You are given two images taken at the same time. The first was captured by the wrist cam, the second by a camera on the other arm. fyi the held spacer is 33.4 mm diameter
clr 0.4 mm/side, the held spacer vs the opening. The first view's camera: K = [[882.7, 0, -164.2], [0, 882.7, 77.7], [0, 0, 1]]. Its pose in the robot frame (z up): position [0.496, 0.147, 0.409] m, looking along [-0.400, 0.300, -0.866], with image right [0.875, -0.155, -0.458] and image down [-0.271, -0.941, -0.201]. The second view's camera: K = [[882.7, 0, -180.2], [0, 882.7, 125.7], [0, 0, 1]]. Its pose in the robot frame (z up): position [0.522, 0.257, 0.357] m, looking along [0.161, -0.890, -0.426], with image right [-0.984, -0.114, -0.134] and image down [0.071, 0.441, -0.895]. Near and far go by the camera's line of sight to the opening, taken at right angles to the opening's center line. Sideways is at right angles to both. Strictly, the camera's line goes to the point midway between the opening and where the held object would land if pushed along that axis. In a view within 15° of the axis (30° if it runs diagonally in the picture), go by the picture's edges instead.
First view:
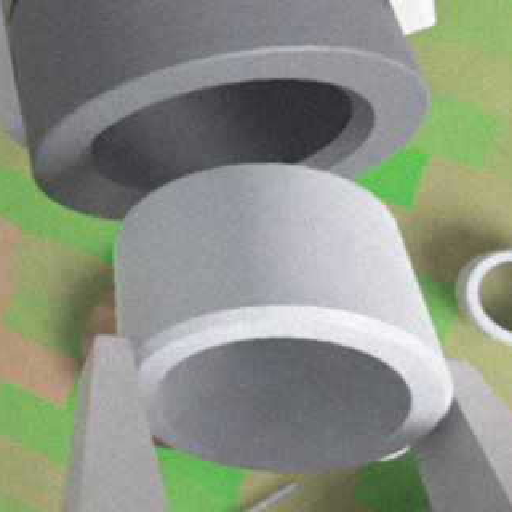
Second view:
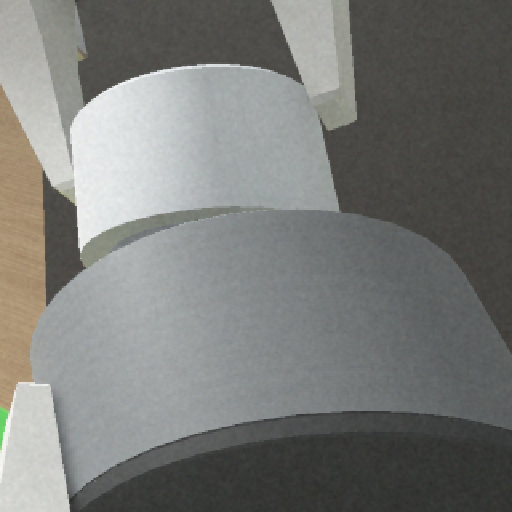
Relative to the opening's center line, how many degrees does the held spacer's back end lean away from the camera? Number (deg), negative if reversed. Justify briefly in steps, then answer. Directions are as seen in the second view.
Leading end at (206, 252)
20 mm back along its center line: (187, 123)
If it were straight, that would be at (174, 151)
The difference has a component of 29.7 px closer to the camera
At about 4.69 px/mm, that's 29.7 / 4.69 = 6.3 mm
Its back end leans asin(6.3 / 20) = 18° that way, so its leading end points farther from the camera
So: -18
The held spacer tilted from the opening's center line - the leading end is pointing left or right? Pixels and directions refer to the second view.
Left
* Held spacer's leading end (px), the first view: (249, 254)
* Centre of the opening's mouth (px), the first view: (219, 151)
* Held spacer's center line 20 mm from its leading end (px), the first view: (277, 397)
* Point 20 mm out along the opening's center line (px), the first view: (259, 295)
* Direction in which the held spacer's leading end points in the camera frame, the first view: [0.19, -0.65, 0.74]
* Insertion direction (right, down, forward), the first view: [-0.02, -0.85, 0.53]
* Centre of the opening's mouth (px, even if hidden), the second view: (237, 344)
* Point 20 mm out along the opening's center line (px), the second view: (198, 223)
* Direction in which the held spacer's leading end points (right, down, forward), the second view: [-0.06, 0.89, -0.45]
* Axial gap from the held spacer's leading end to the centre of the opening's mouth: 14.7 mm
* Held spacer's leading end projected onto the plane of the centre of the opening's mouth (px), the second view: (235, 344)
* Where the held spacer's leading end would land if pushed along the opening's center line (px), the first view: (220, 151)
